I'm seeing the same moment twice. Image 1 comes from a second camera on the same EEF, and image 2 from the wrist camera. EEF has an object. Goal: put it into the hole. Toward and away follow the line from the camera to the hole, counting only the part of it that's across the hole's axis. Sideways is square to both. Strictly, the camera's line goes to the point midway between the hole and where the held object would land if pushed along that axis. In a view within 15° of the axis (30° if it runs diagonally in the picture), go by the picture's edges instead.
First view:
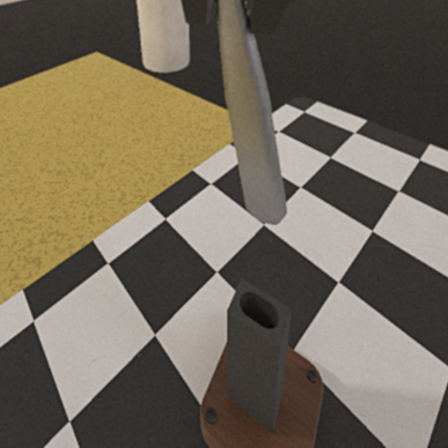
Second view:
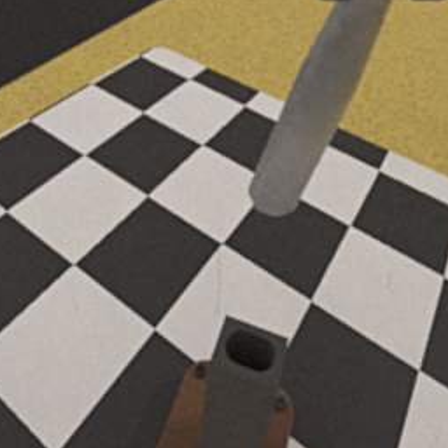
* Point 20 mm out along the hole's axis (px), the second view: x=257, y=309
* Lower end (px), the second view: x=267, y=206
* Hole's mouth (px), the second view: x=250, y=350
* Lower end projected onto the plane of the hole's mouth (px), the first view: x=261, y=324
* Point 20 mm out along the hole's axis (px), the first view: x=260, y=274
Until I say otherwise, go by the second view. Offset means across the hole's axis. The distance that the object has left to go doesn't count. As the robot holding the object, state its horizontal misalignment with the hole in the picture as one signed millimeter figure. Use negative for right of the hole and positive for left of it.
+2.2 mm
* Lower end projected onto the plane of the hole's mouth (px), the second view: x=245, y=332
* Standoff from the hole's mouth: 54.6 mm
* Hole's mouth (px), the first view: x=258, y=309
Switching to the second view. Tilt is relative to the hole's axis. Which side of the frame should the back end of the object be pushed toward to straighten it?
Left
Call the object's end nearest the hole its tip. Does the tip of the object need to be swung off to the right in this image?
Yes.
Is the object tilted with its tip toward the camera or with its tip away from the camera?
It's tilted 2.1° with its tip away from the camera.
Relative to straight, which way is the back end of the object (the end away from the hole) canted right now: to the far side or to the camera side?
Camera side
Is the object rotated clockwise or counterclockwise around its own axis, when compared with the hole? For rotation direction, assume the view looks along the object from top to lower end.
Counterclockwise
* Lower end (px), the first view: x=267, y=218
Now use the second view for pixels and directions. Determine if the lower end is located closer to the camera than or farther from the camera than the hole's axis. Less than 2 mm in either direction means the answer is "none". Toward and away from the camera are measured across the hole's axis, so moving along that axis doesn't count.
Farther
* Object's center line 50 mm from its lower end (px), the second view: x=339, y=54
